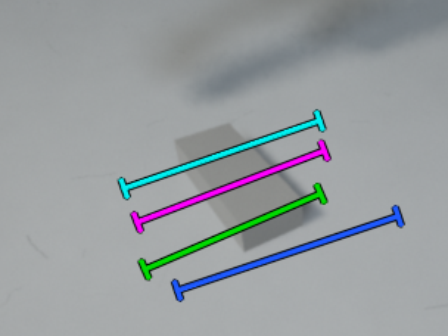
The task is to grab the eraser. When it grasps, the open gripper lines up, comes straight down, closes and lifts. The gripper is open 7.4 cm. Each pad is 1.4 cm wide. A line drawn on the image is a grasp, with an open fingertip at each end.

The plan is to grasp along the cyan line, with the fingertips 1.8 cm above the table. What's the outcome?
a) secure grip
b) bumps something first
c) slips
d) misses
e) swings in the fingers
d
